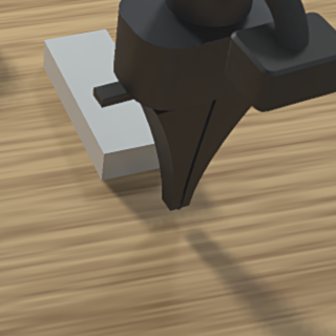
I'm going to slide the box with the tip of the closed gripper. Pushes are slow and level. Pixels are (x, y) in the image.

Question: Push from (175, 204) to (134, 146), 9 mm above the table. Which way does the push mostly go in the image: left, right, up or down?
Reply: up

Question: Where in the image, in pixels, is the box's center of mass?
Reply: (103, 100)

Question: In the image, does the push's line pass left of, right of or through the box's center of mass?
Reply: Through it

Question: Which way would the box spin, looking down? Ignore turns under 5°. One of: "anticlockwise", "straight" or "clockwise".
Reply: straight
